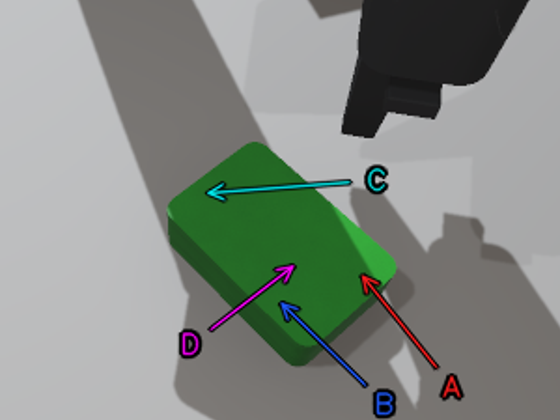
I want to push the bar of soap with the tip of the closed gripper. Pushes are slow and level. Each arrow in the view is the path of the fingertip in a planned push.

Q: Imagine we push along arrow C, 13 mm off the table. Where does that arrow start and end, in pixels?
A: From (349, 182) to (208, 193)

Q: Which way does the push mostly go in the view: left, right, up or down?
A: left

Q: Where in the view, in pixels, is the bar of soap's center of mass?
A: (275, 251)

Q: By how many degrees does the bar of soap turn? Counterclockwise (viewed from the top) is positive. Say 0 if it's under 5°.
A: 34
